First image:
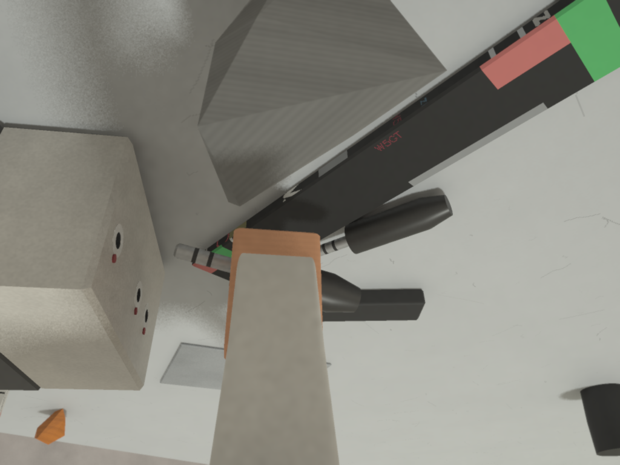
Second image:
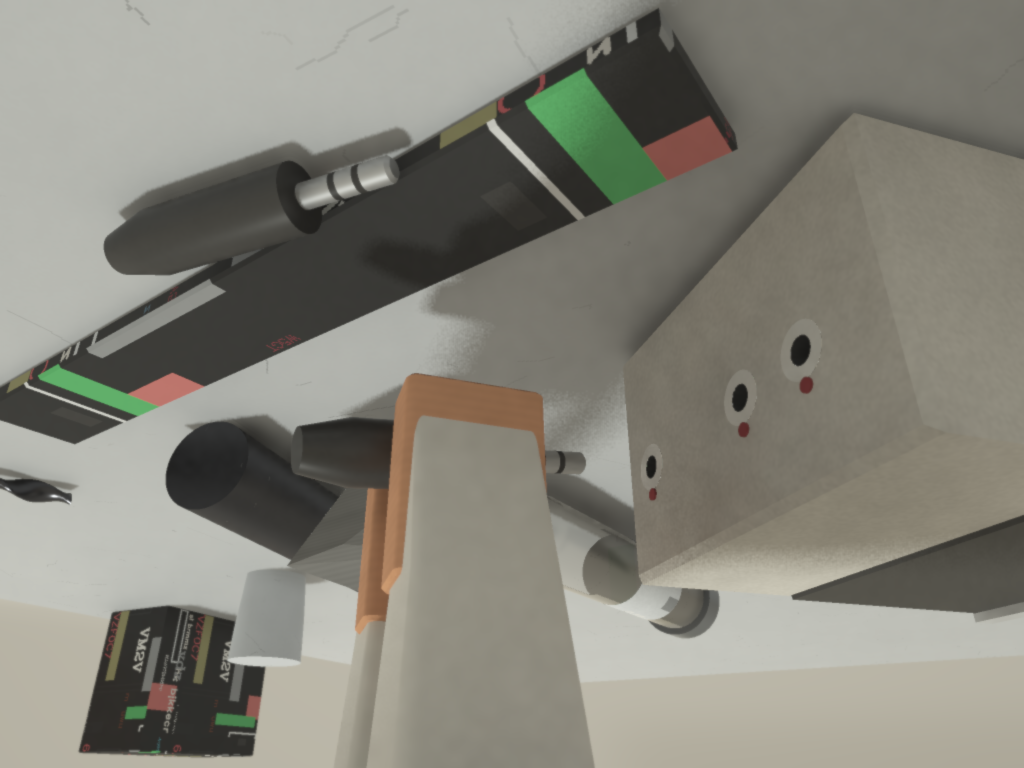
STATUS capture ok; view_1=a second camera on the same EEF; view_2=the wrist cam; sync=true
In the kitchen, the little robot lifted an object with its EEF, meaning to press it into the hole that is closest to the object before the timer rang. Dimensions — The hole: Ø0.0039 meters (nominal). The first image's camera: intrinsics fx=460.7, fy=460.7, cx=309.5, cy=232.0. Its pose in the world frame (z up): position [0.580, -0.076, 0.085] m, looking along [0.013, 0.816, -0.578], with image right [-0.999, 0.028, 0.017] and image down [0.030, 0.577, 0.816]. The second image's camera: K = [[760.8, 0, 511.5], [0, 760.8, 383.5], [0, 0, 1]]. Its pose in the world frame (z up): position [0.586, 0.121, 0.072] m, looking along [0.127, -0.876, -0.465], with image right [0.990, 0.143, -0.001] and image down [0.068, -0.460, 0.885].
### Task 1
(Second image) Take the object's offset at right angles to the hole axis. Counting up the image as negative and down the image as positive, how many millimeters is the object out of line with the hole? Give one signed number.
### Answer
+0.7 mm

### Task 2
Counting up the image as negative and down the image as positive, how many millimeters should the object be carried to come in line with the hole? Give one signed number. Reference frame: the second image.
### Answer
-0.7 mm

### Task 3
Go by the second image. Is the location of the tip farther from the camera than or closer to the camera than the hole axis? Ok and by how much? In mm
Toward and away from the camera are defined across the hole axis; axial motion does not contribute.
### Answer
closer, 1.2 mm

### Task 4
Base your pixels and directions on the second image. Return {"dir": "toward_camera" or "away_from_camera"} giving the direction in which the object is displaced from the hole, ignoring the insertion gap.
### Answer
{"dir": "toward_camera"}

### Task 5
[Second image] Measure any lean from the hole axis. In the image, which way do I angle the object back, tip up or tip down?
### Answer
Tip down

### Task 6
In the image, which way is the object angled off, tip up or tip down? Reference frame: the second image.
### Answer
Tip up

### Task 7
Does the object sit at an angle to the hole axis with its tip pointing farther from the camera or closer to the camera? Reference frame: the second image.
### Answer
farther

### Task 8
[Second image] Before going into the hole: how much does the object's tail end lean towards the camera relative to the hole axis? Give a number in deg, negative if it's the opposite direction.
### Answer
13
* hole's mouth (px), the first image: [118, 240]
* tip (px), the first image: [175, 249]
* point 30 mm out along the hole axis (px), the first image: [251, 248]
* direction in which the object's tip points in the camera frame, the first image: [-0.94, -0.28, -0.18]
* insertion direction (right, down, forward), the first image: [-0.99, -0.06, -0.11]
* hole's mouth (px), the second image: [651, 467]
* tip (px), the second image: [581, 463]
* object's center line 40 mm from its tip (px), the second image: [332, 451]
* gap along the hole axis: 12.6 mm
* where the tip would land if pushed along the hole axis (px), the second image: [654, 471]
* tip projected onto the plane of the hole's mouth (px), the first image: [117, 246]

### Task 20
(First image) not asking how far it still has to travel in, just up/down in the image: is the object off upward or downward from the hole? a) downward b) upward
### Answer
a

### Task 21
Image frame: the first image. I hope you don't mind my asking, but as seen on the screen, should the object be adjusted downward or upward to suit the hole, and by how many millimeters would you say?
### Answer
Upward, 1.4 mm
